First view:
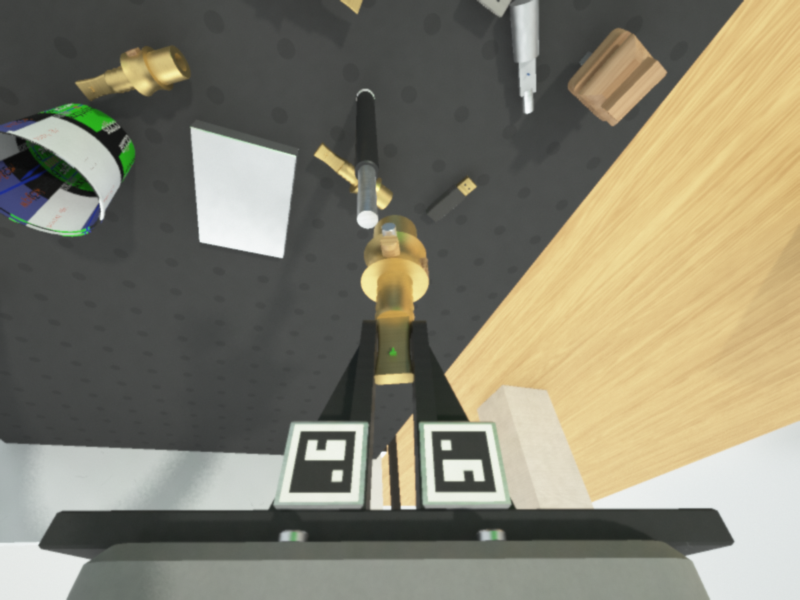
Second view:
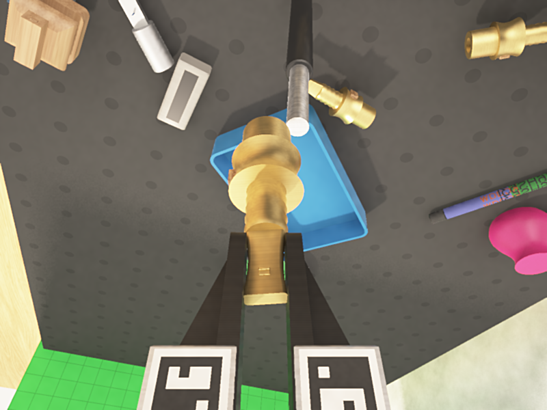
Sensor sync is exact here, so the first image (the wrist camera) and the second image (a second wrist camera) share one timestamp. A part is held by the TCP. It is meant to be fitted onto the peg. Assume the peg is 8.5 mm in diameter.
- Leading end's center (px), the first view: [395, 232]
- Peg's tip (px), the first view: [367, 219]
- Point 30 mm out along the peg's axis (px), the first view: [368, 268]
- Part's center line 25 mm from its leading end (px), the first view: [394, 276]
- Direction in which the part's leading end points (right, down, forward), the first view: [-0.01, -0.73, 0.68]
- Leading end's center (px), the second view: [266, 135]
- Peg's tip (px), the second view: [297, 126]
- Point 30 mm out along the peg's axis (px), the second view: [295, 183]
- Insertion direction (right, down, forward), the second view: [0.06, -0.73, 0.68]
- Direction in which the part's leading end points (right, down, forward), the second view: [-0.01, -0.73, 0.68]
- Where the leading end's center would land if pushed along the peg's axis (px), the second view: [268, 122]
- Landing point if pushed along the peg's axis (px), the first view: [394, 221]

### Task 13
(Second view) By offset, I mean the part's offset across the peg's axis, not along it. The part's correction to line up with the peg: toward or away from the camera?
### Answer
Away

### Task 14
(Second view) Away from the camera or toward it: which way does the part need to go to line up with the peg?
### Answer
away

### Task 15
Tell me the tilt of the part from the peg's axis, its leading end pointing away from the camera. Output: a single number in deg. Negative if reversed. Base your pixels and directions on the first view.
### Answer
0
